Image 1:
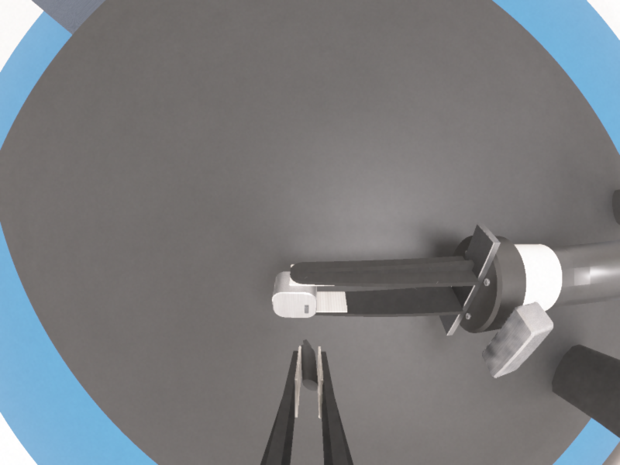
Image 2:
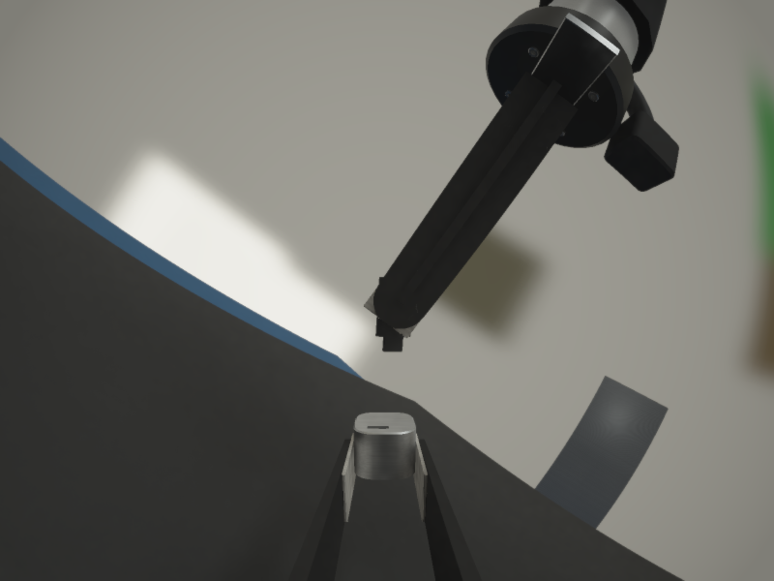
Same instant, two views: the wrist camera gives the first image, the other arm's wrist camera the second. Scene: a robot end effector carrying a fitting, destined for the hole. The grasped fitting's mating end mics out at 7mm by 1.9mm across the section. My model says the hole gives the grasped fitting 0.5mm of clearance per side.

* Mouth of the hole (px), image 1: (306, 309)
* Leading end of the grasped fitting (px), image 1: (307, 343)
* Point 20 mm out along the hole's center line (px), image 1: (305, 335)
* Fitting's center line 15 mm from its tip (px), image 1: (309, 366)
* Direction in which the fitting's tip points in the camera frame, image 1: [-0.07, -0.49, 0.87]
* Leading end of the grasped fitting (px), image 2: (392, 351)
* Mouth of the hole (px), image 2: (378, 427)
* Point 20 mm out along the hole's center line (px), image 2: (377, 374)
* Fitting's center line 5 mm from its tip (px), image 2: (393, 337)
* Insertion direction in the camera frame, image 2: [0.00, 1.00, -0.08]
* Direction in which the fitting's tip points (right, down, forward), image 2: [-0.06, 1.00, 0.00]
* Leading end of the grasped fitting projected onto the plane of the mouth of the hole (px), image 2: (392, 428)
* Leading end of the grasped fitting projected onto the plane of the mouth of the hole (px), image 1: (308, 303)

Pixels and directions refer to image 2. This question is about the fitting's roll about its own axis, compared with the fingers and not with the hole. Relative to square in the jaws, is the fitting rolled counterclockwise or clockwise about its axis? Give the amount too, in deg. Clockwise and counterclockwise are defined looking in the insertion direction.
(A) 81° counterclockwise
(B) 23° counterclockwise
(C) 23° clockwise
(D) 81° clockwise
B

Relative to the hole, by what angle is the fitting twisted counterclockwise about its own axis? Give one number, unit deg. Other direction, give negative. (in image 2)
23

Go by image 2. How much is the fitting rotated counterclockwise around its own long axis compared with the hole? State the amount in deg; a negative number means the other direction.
23

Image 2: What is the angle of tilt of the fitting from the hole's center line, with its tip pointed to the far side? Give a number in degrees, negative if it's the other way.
5

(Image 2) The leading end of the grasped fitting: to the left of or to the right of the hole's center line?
Right

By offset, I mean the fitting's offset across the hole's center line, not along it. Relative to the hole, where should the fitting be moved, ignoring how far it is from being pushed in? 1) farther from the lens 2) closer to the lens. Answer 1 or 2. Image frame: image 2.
1

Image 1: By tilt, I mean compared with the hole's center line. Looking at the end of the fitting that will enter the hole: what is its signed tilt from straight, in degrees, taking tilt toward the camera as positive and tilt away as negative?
-4°
